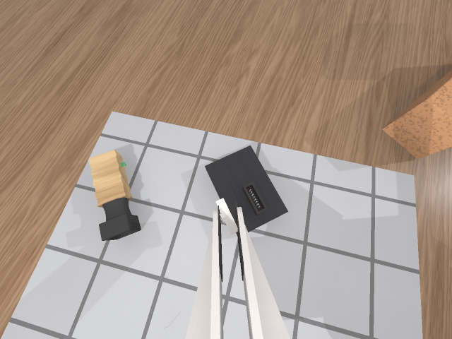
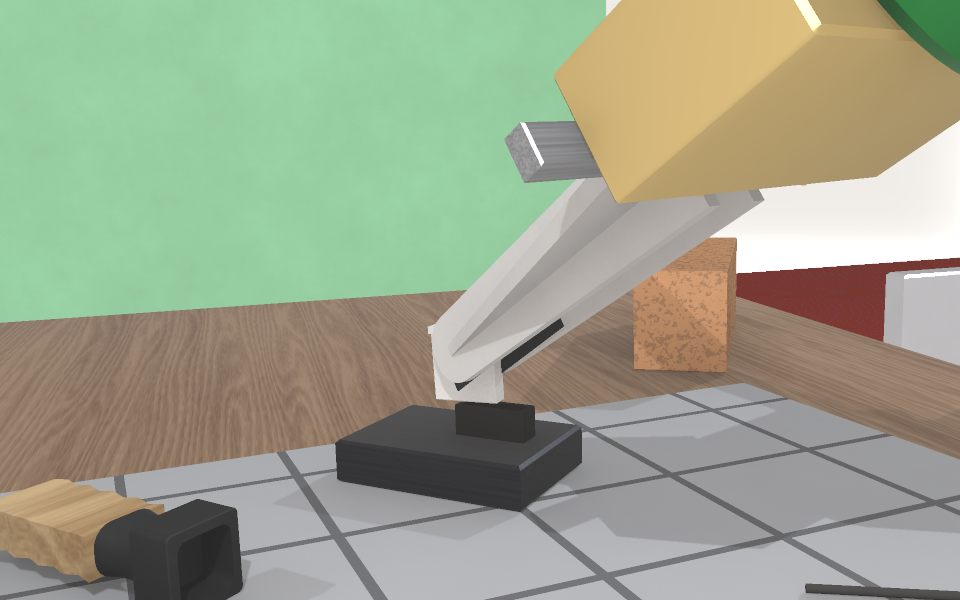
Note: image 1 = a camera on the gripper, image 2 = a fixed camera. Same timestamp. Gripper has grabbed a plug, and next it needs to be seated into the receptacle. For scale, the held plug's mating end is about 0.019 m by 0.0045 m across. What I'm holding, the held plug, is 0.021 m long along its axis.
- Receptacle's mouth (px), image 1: [255, 197]
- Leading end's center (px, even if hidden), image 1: [228, 219]
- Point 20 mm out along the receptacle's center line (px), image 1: [259, 192]
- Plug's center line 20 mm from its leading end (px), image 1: [227, 215]
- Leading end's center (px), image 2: [469, 399]
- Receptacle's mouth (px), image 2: [494, 405]
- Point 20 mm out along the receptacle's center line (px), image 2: [492, 340]
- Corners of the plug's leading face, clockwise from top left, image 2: [436, 399], [444, 395], [504, 399], [496, 404]
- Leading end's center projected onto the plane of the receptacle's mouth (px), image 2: [470, 430]
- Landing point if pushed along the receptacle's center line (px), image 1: [228, 219]
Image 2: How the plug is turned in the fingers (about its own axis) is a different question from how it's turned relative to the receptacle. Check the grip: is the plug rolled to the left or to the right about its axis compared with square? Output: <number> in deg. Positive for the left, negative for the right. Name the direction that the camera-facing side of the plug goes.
-21.9
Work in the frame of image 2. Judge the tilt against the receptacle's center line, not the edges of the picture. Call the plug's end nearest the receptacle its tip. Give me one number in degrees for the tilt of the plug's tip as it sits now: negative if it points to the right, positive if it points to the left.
-2.1°
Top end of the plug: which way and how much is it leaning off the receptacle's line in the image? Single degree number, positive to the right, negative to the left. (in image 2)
-2.1°
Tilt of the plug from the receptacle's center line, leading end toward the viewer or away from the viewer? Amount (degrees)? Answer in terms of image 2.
Toward, 0.9°
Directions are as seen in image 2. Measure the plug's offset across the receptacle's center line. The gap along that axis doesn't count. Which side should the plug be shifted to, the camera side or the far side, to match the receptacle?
The far side, 24.6 mm.
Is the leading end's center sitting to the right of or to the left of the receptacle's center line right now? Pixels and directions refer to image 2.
Left
